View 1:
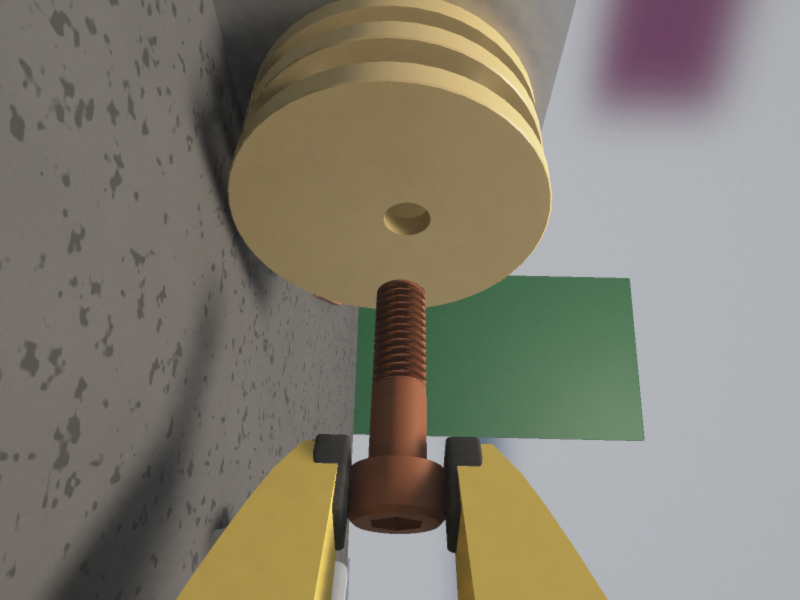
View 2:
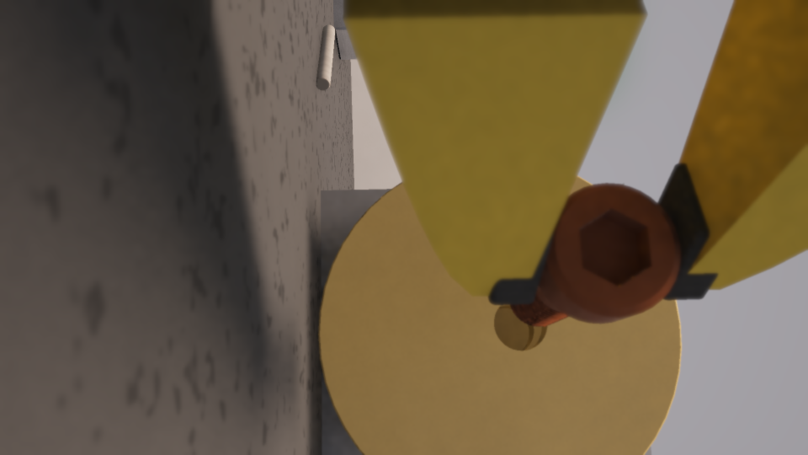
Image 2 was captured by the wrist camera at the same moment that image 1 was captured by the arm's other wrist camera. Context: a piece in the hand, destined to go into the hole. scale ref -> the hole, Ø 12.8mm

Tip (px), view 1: (400, 293)
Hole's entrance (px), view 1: (407, 219)
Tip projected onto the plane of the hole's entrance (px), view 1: (402, 212)
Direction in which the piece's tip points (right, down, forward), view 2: [-0.03, 0.22, 0.97]
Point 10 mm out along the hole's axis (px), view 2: (528, 319)
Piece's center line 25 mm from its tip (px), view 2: (566, 279)
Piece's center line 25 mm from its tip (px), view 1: (398, 387)
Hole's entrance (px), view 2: (520, 323)
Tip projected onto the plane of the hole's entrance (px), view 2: (514, 312)
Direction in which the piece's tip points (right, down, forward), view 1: [0.02, -0.82, 0.57]
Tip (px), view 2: (536, 298)
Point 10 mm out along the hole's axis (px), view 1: (406, 247)

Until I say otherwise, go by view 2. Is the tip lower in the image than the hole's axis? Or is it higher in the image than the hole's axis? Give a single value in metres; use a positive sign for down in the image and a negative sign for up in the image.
-0.003

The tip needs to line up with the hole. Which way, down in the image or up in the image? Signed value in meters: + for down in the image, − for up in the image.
0.003
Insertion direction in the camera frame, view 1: [0.02, -0.82, 0.57]
